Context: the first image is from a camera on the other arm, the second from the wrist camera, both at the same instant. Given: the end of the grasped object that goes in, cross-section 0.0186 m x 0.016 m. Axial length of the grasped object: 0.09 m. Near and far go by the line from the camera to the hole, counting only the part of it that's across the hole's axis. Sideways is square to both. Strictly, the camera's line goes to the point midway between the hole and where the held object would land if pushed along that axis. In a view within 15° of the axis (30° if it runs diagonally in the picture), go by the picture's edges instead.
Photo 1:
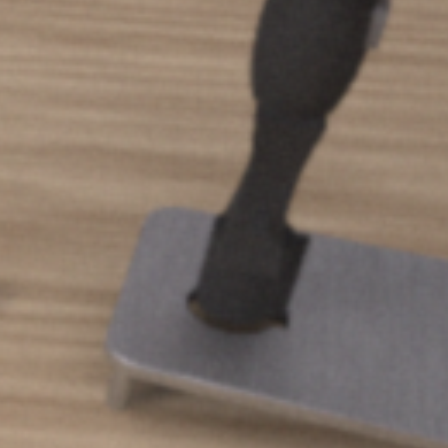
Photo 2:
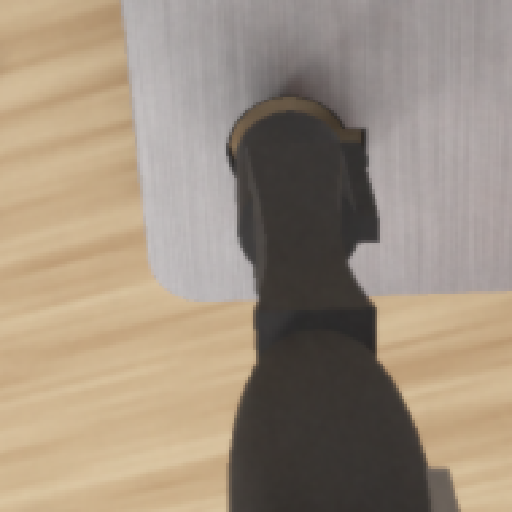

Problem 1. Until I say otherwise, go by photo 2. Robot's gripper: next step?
It's lined up and straight, so guide it straight in.
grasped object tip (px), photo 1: (232, 302)
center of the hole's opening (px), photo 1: (231, 307)
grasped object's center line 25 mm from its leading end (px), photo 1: (263, 200)
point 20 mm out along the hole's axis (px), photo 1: (254, 228)
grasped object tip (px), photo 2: (289, 156)
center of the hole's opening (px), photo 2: (288, 150)
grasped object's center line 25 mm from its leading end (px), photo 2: (302, 264)
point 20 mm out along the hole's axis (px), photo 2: (298, 232)
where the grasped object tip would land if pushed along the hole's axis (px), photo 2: (288, 150)
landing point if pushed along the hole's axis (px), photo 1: (231, 307)
